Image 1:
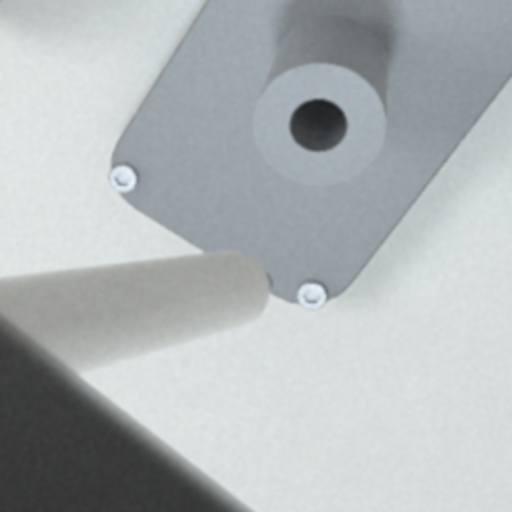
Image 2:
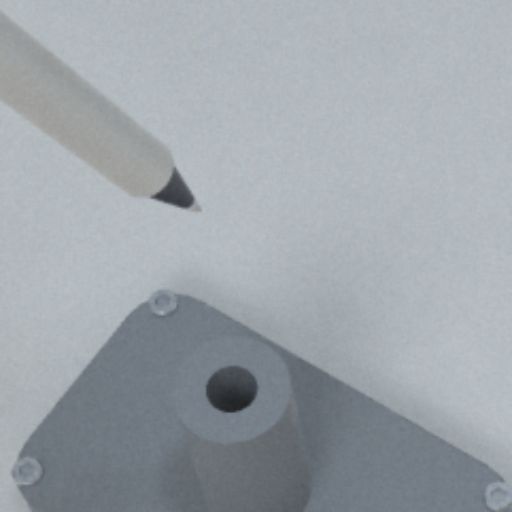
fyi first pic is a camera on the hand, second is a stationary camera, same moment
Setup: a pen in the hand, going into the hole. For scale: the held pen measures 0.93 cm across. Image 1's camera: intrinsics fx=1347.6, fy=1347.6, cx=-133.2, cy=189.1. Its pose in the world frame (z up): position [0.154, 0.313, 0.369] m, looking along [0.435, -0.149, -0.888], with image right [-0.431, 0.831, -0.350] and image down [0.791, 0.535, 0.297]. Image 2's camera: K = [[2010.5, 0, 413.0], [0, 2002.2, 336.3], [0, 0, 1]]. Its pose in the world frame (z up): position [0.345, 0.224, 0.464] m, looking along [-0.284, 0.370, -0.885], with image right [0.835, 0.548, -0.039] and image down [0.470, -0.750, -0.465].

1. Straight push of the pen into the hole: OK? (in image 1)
No. Tilt the pen's tail end 13° to the right and 15° away from the viewer, pivoting on its leading end. Move the pen 1.7 mm to the right and 3.6 mm toward the viewer. Then push it straight in.
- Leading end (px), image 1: (271, 280)
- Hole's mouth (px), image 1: (318, 125)
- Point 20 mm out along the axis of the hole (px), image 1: (311, 156)
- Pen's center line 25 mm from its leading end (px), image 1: (214, 292)
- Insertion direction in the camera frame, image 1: [0.35, -0.30, 0.89]
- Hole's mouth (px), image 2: (231, 389)
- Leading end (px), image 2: (199, 210)
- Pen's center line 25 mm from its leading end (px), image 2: (125, 153)
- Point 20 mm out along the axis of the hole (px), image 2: (218, 339)
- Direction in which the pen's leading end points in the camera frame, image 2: [0.33, 0.28, 0.90]
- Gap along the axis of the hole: 68.4 mm
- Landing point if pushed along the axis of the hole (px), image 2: (247, 400)
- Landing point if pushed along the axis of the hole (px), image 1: (304, 142)
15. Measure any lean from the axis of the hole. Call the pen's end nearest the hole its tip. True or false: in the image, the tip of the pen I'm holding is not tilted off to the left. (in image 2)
True
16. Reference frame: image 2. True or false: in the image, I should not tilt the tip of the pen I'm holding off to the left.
False
